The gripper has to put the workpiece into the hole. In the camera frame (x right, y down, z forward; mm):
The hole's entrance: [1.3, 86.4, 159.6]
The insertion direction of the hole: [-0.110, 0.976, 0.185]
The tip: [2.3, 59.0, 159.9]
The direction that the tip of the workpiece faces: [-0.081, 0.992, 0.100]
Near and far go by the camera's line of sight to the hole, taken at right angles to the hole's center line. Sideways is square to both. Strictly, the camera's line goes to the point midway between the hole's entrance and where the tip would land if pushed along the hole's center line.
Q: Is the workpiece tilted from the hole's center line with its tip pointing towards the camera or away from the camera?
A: Towards
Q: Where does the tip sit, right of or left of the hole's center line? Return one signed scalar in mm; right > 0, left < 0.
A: -2
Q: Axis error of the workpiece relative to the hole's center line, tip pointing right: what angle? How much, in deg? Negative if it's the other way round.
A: 2
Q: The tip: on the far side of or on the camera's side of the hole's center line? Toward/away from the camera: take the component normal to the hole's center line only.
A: Far side
